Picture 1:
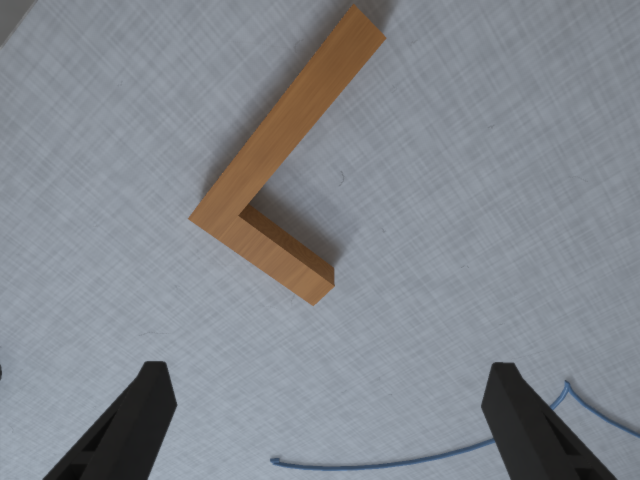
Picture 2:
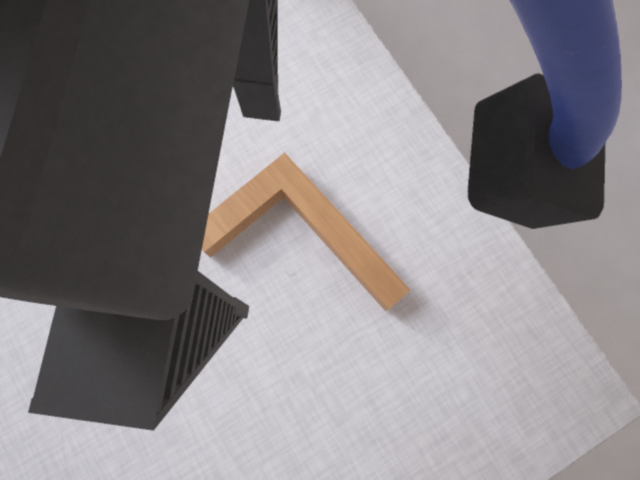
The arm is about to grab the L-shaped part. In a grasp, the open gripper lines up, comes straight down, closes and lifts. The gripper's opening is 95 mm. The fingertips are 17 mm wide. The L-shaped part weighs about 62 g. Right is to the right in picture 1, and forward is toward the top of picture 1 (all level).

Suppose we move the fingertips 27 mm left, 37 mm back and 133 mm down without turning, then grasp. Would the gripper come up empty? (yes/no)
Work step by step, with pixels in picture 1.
Open fingertips: (212, 262) and (358, 261)
Their height above the table: 13 mm
Way in: clear.
The fingers overlap it by 9 mm from their tips.
Width at the pads: 51 mm
Once gripped, the pads press on it head-on.
Weight: about 62 g
Center of mass: (279, 179), 55 mm horizontally from the middle of where it's gripped
The pads can hold that.
Answer: no

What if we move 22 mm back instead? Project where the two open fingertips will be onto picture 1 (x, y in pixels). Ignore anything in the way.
(184, 431) and (472, 433)

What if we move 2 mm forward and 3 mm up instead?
(168, 388) and (490, 389)

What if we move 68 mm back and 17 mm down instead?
(214, 465) and (438, 467)

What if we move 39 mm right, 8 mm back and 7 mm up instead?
(300, 424) and (624, 426)

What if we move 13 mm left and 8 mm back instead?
(136, 400) and (439, 402)

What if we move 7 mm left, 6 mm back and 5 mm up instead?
(147, 410) and (463, 412)

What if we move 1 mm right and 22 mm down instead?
(197, 334) and (466, 334)
